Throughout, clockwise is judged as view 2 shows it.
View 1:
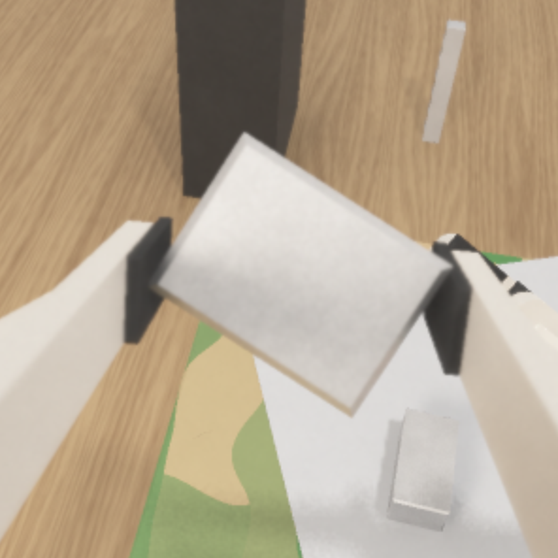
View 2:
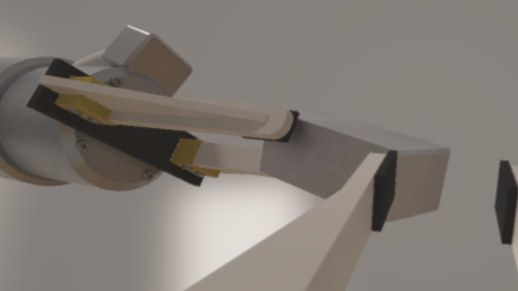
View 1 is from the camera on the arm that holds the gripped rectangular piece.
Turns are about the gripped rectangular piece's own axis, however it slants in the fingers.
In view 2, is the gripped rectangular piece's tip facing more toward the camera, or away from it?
Toward

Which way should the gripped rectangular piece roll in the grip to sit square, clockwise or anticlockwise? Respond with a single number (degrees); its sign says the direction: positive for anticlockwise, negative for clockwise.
-28
